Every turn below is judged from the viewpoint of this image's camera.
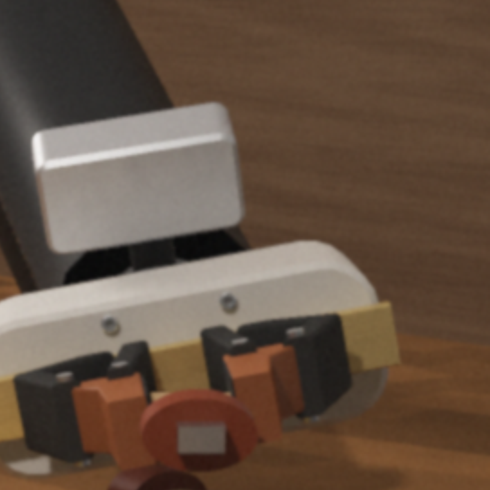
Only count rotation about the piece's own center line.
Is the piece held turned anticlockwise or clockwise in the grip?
clockwise

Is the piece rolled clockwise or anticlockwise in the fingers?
clockwise
